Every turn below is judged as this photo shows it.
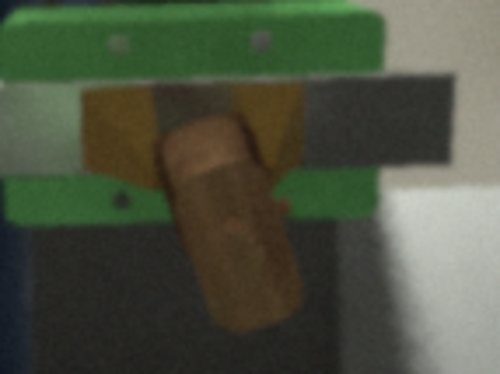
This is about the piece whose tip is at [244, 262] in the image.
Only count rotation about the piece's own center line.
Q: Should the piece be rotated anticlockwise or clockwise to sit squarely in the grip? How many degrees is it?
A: 17.1 degrees clockwise
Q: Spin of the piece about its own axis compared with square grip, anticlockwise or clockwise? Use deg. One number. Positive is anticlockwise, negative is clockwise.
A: 17.1
